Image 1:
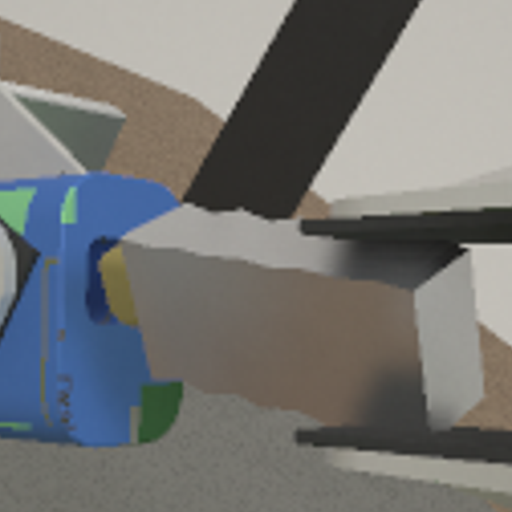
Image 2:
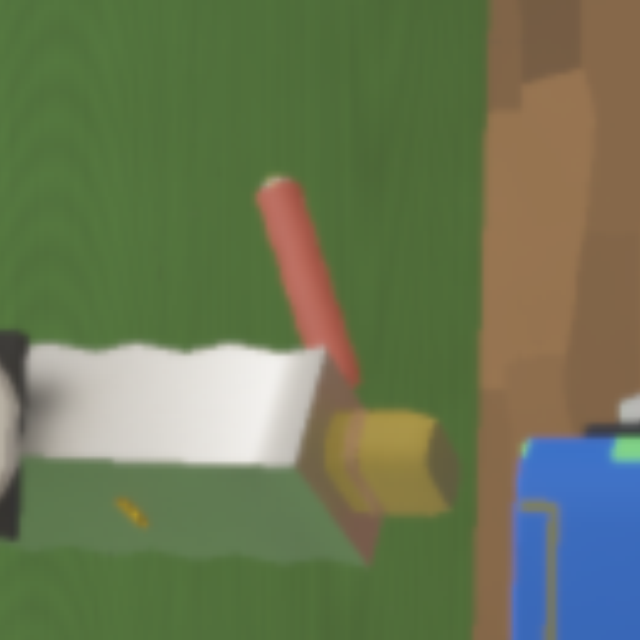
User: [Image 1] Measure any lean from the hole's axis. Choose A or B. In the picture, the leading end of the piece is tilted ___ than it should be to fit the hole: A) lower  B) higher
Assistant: B
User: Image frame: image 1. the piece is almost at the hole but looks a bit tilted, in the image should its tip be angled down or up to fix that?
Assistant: its tip should be angled down.
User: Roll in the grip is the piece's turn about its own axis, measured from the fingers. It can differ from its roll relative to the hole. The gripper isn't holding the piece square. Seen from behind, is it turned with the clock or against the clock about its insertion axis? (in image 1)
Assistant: It's turned against the clock.
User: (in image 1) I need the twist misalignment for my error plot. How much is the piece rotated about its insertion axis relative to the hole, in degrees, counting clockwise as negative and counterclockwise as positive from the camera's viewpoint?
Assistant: 26°
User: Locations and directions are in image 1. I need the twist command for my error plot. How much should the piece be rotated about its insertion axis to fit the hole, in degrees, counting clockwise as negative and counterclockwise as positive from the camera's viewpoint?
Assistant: -26°
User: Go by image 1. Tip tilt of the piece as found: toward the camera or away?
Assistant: As found, the tip is tilted 2° away from the camera.
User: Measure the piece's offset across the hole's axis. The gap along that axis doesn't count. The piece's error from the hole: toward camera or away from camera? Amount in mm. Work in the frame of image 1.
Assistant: Toward camera, 6.8 mm.
